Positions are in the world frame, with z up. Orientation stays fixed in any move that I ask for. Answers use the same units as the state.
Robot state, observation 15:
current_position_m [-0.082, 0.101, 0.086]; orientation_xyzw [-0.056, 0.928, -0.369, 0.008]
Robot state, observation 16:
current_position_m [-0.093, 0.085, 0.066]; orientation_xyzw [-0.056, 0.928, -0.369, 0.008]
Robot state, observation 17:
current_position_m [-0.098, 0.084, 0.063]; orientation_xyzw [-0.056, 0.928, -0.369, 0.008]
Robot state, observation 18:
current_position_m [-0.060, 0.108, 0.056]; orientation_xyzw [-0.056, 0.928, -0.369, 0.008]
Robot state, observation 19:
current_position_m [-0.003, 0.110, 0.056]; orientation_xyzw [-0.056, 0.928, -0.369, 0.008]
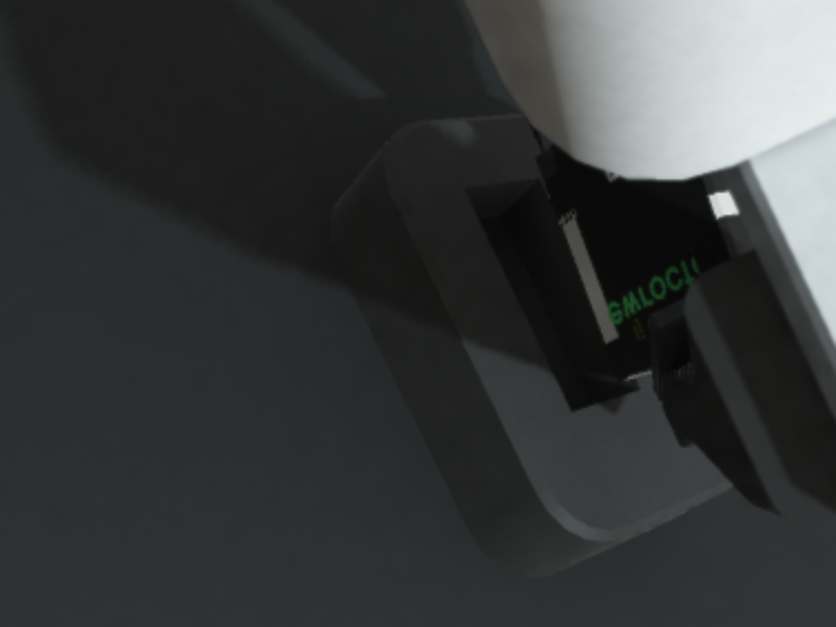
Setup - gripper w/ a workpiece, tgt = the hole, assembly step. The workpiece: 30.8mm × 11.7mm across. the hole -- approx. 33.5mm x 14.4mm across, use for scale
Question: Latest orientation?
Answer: [-0.056, 0.928, -0.369, 0.008]

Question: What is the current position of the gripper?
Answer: [-0.003, 0.110, 0.056]

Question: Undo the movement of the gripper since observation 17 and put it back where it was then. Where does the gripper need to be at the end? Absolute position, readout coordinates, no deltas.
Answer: [-0.098, 0.084, 0.063]

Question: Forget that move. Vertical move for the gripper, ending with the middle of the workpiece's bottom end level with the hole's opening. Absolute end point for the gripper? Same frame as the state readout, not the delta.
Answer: [-0.003, 0.110, 0.047]

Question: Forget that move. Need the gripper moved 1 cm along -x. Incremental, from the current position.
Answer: [-0.010, 0.000, 0.000]
